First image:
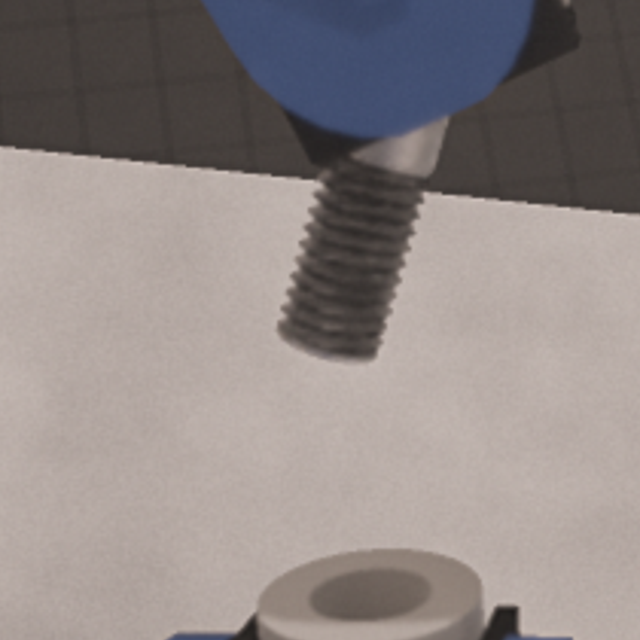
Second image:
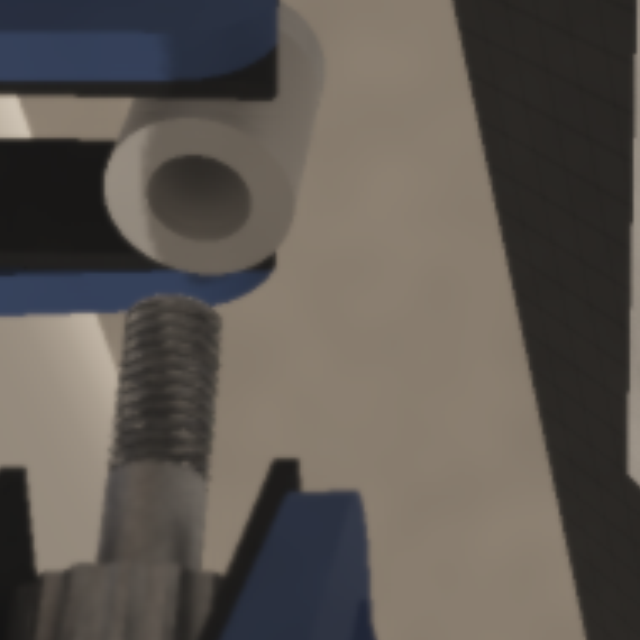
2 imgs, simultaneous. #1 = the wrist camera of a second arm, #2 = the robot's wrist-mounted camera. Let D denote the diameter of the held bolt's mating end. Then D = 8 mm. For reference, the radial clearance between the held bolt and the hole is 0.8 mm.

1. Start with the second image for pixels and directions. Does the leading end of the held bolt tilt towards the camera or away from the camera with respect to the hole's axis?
Towards

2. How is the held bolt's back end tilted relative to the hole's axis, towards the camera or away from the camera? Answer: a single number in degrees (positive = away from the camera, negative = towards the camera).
17

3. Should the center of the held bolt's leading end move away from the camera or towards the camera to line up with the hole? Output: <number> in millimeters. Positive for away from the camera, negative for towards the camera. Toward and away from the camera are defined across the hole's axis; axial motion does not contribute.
2.6

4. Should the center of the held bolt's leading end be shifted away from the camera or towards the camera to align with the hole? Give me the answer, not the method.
Away

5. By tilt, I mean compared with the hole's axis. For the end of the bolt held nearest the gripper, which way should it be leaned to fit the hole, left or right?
left

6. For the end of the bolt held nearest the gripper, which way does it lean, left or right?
right
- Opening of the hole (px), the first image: (371, 594)
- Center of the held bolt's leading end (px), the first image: (326, 345)
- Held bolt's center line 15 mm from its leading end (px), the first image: (380, 155)
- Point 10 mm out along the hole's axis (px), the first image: (361, 476)
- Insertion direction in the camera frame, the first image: [0.00, 0.94, 0.35]
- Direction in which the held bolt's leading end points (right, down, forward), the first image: [-0.33, 0.91, 0.26]
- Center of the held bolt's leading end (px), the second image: (174, 318)
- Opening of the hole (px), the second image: (199, 198)
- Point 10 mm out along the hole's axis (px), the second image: (178, 265)
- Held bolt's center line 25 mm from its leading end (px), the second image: (144, 605)
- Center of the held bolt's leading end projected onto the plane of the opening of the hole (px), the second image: (216, 180)
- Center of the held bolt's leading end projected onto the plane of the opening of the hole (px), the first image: (347, 585)
